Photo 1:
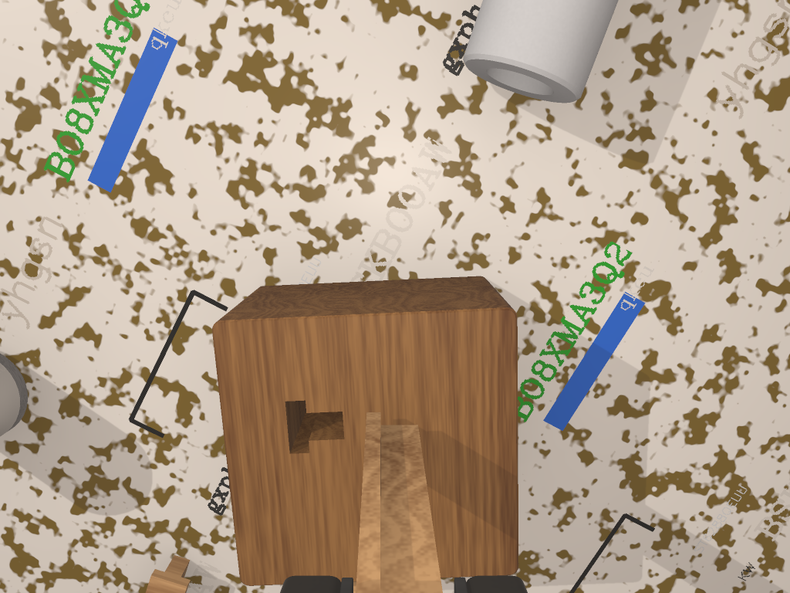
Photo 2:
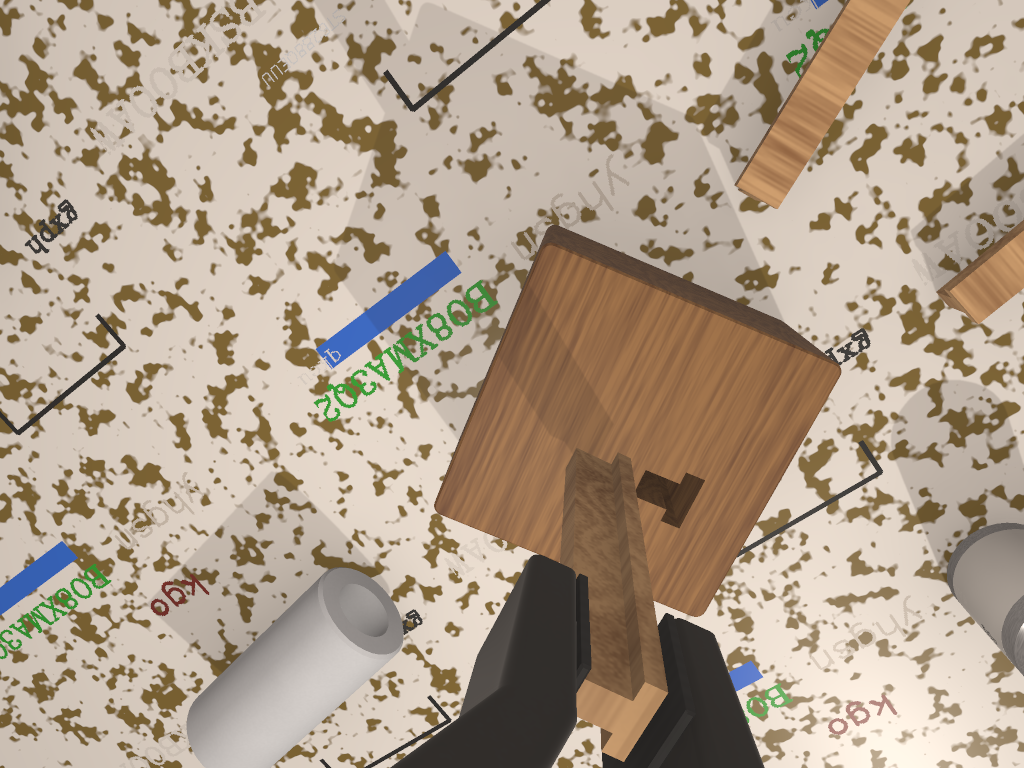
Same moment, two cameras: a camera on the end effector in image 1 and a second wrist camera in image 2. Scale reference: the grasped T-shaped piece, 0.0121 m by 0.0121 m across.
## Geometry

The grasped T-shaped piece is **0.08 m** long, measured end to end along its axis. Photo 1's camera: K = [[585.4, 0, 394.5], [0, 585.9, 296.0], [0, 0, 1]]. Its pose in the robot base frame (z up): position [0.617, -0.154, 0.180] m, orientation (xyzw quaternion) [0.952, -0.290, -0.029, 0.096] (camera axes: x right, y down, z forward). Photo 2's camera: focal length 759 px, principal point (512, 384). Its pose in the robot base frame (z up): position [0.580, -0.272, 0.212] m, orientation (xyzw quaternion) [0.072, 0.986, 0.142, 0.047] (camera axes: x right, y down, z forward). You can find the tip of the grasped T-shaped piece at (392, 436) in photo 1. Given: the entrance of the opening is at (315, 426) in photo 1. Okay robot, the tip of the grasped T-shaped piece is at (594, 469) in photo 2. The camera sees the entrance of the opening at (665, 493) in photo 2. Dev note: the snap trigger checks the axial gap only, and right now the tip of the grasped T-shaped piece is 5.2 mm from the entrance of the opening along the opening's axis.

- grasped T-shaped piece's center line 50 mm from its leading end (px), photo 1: (398, 579)
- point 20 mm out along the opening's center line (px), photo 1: (302, 466)
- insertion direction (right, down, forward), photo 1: [0.00, -0.20, 0.98]
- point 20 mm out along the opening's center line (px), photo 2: (677, 534)
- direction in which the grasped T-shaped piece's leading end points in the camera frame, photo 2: [0.09, -0.27, 0.96]
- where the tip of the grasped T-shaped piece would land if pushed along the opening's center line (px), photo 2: (594, 460)
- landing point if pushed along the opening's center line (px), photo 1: (392, 426)

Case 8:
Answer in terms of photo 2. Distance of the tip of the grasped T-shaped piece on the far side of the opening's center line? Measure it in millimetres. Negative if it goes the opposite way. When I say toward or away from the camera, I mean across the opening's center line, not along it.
-11.5

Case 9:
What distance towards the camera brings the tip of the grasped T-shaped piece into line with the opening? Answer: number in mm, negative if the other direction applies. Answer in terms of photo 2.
-11.5

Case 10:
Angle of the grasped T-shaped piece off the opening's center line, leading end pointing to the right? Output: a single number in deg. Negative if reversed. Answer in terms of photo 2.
1

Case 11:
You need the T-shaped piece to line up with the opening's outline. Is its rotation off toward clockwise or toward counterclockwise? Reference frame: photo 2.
It's off toward clockwise.

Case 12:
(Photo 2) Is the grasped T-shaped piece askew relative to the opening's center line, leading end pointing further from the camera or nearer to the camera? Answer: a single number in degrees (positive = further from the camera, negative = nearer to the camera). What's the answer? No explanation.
1
